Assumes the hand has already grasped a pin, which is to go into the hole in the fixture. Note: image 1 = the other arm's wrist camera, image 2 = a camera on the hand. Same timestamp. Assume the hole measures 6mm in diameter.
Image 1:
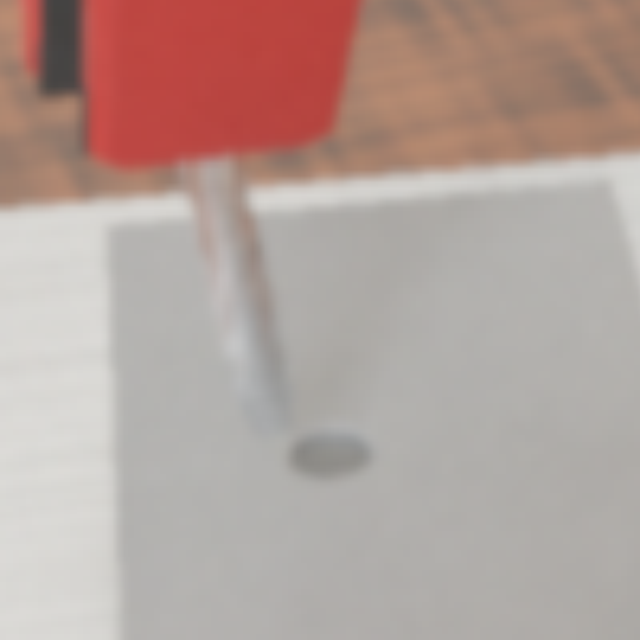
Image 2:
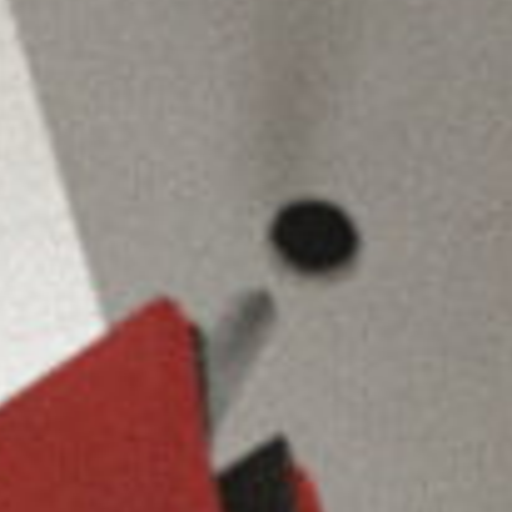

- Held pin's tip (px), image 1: (272, 427)

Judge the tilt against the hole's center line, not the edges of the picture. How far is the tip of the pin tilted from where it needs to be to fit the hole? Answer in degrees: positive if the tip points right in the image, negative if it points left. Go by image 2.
+10°

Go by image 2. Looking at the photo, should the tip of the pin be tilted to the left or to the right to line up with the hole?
To the left.

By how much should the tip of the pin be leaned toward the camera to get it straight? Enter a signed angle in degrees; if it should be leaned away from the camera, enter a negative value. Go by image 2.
6°

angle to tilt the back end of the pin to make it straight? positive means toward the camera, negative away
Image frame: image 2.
-6°
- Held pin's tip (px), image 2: (256, 308)
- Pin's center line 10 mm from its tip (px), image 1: (243, 301)
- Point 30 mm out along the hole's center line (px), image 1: (301, 82)
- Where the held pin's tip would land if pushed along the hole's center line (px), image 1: (276, 471)

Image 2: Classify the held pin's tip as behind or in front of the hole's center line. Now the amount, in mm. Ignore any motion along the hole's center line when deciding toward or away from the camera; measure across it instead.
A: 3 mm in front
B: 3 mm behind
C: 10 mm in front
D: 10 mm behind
B
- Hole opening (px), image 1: (329, 450)
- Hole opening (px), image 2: (313, 242)

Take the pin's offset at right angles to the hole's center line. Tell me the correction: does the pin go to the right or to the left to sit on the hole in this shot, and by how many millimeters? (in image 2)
To the right, 3 millimeters

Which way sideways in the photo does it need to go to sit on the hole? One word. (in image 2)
right
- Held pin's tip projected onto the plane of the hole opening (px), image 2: (262, 277)
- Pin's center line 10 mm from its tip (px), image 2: (215, 374)
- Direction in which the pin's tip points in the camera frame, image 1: [0.17, 0.82, 0.54]

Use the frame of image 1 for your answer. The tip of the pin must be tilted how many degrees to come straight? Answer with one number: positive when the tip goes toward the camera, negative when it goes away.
-9°

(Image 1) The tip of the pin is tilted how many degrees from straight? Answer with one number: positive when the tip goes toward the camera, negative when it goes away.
+9°
